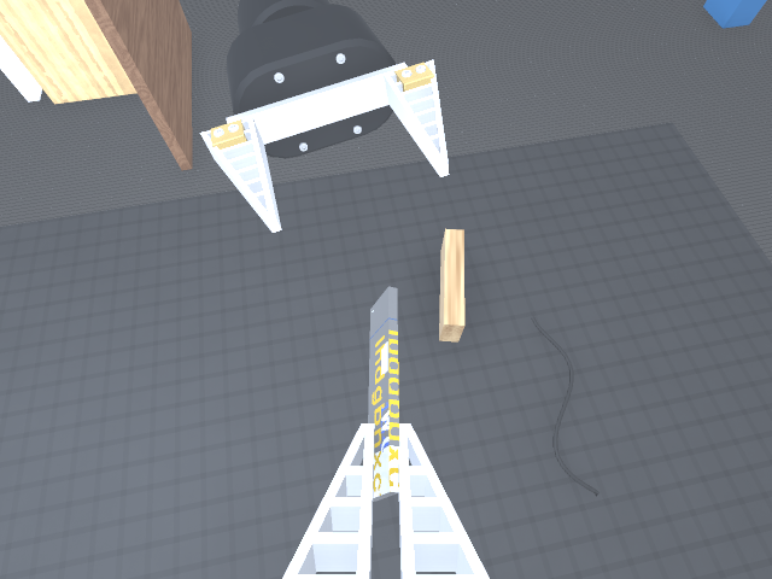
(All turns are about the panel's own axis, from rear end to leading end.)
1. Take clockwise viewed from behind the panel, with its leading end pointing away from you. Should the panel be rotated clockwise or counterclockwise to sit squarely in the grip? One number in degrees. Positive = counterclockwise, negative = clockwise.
23
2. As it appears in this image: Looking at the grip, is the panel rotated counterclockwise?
no
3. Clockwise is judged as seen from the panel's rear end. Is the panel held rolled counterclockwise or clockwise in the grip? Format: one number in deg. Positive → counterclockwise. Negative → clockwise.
-23
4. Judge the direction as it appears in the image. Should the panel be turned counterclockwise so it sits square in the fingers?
yes
